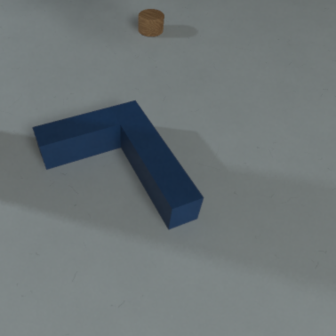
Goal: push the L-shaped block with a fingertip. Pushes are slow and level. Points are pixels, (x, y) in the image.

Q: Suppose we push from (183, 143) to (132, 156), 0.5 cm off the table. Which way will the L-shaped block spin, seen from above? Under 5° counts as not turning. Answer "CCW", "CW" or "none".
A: none
